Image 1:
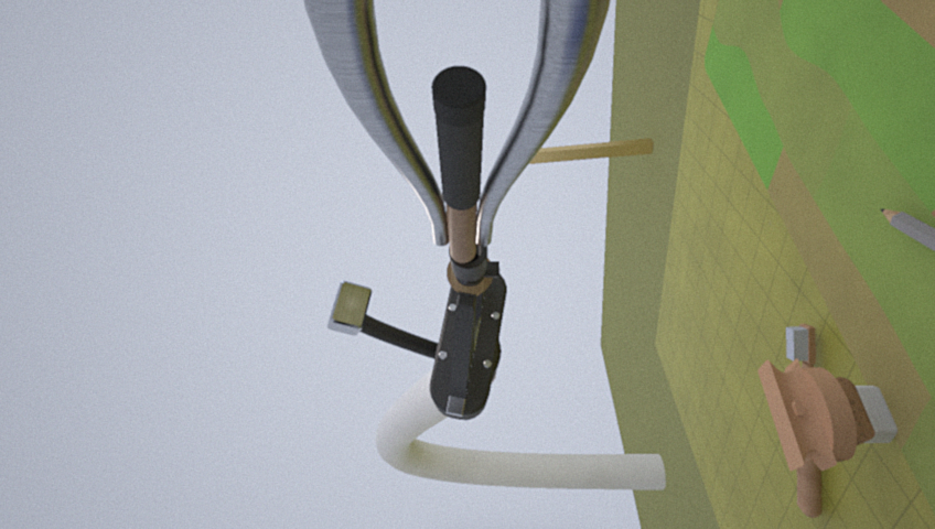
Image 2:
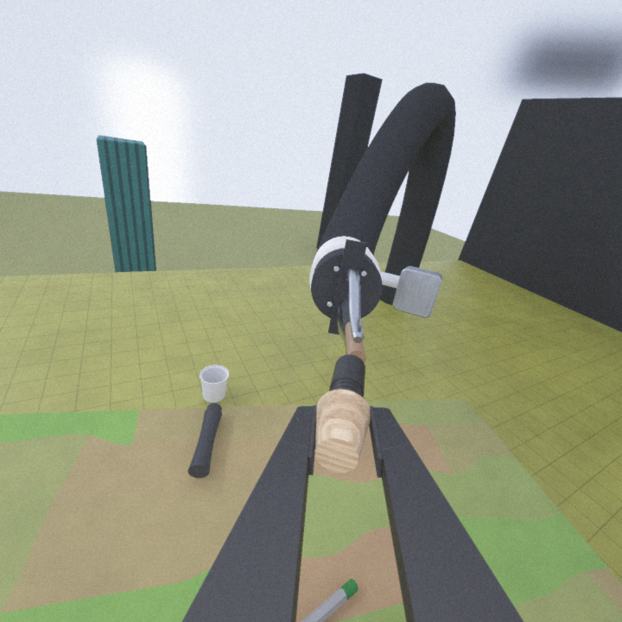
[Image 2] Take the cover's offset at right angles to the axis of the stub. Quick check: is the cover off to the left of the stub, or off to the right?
It's off to the left.
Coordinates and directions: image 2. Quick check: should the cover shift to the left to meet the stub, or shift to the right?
It should shift to the right.
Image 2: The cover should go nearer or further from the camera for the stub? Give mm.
Nearer, 0.8 mm.
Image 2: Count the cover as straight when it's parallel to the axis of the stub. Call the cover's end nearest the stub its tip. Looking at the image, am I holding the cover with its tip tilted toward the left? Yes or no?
No
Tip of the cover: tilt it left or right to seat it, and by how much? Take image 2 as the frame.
Left by 7°
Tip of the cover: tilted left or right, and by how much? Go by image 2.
Right by 7°
